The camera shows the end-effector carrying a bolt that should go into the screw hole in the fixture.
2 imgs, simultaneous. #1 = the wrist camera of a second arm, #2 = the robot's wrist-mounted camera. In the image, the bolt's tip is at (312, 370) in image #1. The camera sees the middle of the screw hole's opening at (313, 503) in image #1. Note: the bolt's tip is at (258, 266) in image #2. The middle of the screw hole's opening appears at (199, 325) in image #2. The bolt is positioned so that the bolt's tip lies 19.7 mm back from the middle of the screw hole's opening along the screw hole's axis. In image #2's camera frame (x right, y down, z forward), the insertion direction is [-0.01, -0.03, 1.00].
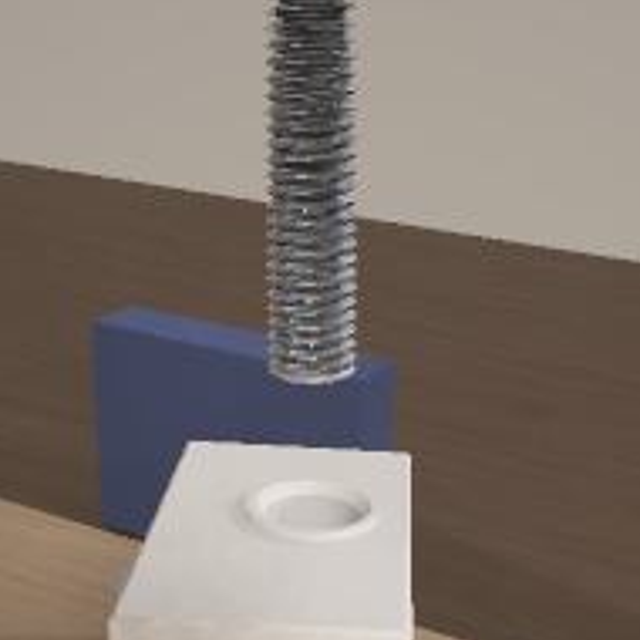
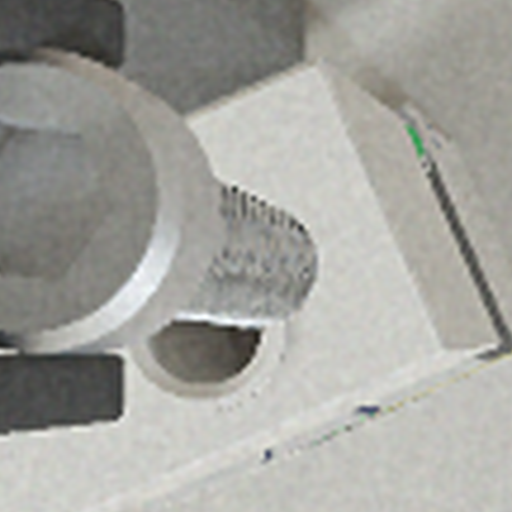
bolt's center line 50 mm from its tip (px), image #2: (147, 234)
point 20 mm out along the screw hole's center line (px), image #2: (159, 326)
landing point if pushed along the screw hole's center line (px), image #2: (290, 270)
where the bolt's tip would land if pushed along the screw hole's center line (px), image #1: (309, 470)

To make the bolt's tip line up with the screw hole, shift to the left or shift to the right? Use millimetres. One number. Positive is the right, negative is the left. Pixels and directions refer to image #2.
-12.7

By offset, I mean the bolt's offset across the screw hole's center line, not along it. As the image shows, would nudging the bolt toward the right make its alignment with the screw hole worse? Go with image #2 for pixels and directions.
Yes

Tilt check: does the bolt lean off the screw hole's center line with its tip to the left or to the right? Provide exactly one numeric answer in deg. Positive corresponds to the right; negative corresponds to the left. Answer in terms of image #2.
0

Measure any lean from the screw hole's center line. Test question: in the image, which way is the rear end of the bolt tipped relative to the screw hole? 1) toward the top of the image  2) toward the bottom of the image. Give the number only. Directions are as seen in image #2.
1

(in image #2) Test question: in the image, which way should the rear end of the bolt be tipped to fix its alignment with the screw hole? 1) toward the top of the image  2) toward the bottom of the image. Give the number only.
2

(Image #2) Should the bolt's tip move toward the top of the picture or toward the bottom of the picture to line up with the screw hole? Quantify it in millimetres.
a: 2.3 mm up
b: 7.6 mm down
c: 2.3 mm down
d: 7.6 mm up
b

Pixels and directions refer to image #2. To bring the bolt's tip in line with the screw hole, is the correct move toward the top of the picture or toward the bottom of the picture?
down

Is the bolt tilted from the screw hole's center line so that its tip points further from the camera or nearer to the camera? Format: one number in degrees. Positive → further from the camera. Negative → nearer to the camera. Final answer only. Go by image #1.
-1

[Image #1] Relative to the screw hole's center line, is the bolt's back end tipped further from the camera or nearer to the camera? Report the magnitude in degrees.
further, 1 degree
